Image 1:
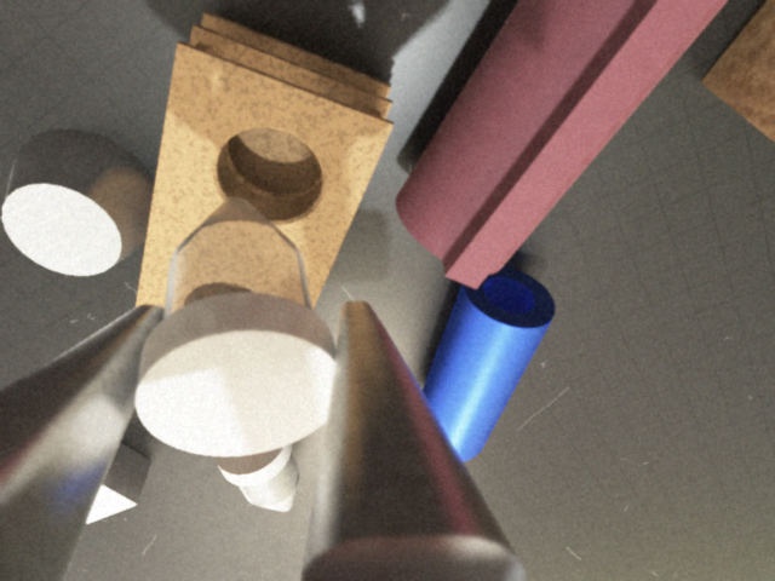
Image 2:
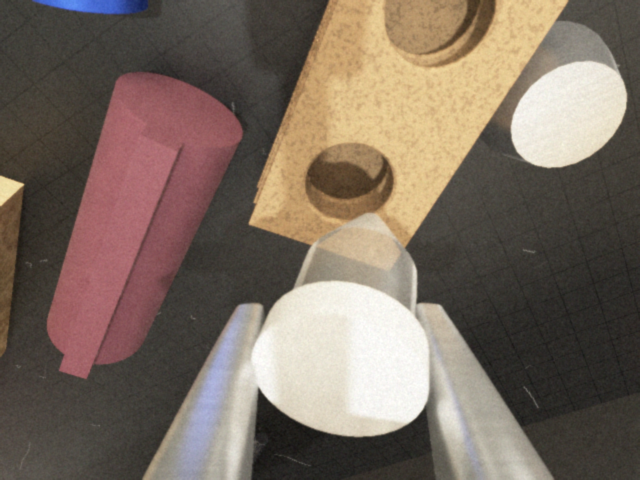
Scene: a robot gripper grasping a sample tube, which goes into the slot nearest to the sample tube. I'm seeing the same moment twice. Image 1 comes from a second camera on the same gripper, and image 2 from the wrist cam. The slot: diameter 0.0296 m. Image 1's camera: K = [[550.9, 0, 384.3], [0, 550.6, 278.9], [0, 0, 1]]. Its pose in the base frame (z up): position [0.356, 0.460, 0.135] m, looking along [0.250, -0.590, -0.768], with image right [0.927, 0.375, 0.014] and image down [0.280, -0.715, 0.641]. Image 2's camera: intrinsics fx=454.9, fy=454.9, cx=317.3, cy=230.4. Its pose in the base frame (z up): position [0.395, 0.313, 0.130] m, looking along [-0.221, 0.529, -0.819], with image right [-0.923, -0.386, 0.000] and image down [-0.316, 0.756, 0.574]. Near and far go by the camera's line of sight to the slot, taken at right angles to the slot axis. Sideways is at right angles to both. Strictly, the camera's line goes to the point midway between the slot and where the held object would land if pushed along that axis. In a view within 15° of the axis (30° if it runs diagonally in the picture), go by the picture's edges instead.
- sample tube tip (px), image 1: (236, 208)
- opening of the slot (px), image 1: (269, 178)
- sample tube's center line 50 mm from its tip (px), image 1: (242, 360)
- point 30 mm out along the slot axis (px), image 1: (250, 241)
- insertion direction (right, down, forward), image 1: [-0.01, -0.64, 0.77]
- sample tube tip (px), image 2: (370, 223)
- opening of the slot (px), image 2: (349, 186)
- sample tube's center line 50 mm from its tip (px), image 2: (344, 346)
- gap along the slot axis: 19 mm
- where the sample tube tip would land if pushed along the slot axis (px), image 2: (365, 191)
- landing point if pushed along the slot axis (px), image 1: (249, 172)

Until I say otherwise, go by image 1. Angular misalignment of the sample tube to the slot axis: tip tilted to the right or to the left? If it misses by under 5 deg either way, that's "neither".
left

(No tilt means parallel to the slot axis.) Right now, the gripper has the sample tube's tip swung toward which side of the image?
Left

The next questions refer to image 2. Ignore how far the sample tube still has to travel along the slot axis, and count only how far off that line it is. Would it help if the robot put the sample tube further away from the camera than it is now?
No

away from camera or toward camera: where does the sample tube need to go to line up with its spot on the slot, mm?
toward camera, 3 mm
